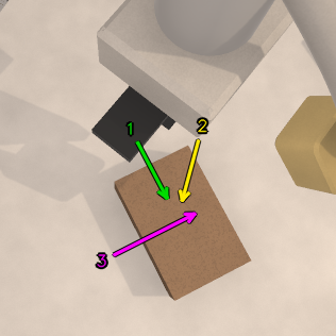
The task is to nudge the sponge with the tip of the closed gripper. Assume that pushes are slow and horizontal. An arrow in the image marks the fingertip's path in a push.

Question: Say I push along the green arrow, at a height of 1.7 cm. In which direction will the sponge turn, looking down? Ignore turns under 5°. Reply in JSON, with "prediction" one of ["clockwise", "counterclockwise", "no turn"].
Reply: {"prediction": "no turn"}
